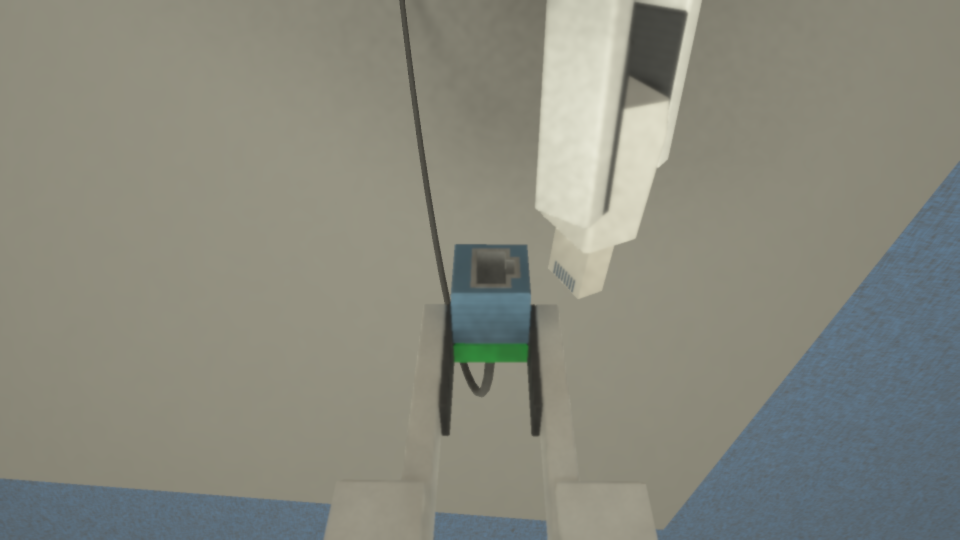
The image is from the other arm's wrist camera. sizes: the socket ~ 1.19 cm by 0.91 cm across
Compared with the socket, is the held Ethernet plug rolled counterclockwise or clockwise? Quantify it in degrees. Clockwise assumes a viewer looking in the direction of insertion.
counterclockwise, 29.9°
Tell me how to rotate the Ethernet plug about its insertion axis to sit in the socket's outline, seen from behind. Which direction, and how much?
Clockwise, 29.9 degrees
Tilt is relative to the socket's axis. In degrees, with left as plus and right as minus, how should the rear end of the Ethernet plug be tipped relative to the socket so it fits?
+4.5°
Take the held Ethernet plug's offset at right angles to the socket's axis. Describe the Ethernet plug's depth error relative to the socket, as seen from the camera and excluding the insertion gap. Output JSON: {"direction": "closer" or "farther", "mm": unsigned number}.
{"direction": "closer", "mm": 3}
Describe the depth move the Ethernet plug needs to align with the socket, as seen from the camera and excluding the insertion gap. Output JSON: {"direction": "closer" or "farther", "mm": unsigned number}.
{"direction": "farther", "mm": 3}
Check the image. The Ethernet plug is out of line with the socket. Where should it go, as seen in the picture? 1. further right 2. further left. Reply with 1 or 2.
2
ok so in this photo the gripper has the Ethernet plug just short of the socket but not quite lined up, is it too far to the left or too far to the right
too far to the right
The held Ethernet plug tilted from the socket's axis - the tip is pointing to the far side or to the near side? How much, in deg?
near side, 1.4°
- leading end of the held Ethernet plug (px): [574, 280]
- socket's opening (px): [490, 267]
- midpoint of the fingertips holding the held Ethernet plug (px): [605, 183]
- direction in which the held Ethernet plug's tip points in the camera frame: [-0.07, 0.77, 0.64]
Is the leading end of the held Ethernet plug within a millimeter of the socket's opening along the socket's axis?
yes
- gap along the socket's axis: 0.1 cm
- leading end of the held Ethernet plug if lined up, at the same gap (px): [490, 265]
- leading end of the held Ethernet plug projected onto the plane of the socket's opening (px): [574, 282]
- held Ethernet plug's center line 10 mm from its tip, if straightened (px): [578, 245]
